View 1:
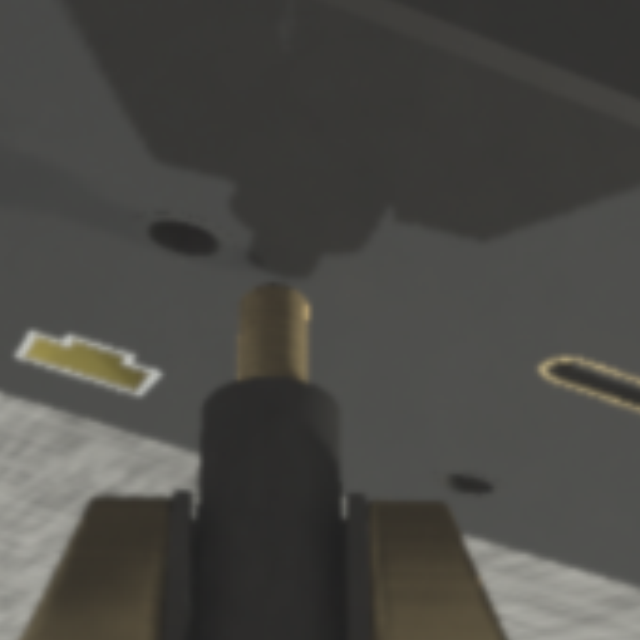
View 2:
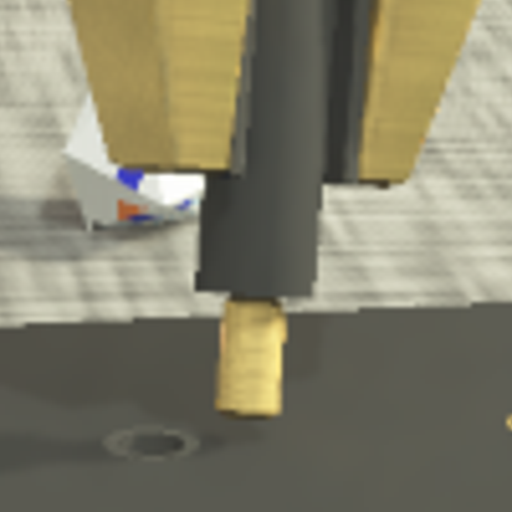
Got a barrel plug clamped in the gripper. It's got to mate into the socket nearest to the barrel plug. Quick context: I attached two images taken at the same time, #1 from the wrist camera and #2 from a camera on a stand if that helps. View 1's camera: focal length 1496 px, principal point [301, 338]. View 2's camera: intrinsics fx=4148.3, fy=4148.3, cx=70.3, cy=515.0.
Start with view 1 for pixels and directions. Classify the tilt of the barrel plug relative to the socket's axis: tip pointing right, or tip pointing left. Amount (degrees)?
left, 9°
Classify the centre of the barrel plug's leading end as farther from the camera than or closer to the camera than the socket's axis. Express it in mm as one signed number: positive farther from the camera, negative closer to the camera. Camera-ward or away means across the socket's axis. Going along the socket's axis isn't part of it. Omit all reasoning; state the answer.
2.3
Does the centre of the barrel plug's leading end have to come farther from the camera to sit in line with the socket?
no
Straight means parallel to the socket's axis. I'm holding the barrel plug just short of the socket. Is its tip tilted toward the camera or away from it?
Away from the camera.
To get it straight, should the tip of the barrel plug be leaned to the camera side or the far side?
Lean it 13° to the camera side.
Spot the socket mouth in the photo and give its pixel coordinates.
[184, 238]
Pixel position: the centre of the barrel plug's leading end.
[273, 297]
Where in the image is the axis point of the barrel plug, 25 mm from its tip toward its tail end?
[267, 582]
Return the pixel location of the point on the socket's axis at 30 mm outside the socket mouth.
[89, 606]
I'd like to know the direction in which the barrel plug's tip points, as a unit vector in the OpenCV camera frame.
[0.01, -0.82, 0.57]
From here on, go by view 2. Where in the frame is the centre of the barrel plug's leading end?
[246, 419]
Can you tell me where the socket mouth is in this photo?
[151, 444]
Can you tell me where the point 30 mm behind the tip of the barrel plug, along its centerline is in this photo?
[269, 78]
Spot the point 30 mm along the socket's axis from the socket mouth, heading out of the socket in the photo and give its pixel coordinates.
[158, 114]
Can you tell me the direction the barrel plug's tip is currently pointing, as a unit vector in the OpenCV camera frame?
[-0.07, 0.99, 0.08]
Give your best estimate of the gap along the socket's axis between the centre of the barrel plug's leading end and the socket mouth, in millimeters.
2.1 mm
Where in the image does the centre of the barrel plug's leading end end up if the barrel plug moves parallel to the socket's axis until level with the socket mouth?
[245, 441]
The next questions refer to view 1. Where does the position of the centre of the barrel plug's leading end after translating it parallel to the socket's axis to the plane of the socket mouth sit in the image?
[279, 274]
